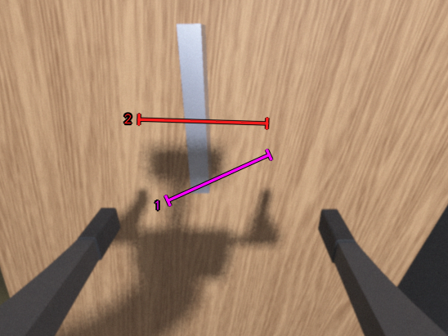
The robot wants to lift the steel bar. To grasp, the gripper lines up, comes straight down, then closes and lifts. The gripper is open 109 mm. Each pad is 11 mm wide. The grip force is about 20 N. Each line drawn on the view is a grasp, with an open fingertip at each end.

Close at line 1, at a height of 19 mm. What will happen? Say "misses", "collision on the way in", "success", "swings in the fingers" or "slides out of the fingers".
swings in the fingers
